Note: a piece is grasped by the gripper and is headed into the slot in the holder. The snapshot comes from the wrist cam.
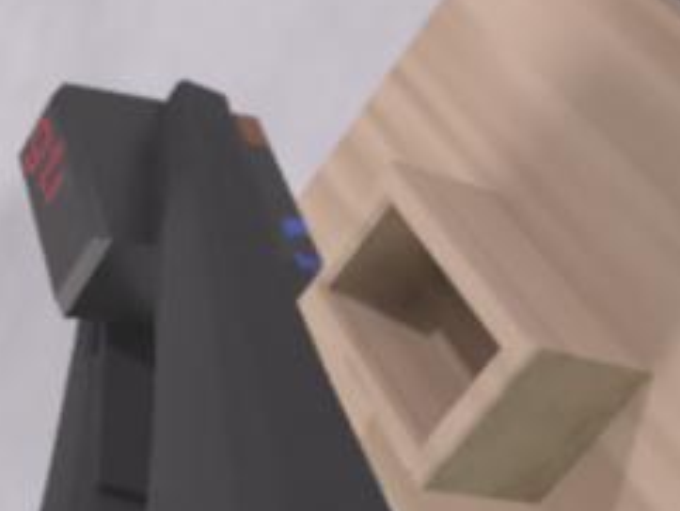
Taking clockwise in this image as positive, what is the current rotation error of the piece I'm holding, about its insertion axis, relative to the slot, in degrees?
+8.2°

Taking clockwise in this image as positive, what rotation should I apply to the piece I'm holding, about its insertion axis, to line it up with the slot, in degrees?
-8.2°

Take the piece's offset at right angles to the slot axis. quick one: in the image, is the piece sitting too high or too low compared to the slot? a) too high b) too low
a

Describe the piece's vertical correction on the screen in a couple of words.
Move it down

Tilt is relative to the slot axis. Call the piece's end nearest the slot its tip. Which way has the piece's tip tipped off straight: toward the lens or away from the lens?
Toward the lens, by 6.2°.

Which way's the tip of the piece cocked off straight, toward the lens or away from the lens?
Toward

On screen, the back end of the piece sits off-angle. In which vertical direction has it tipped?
Down

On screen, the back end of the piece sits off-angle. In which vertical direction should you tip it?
Up

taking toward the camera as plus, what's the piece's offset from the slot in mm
+0.8 mm

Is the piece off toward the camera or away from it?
toward
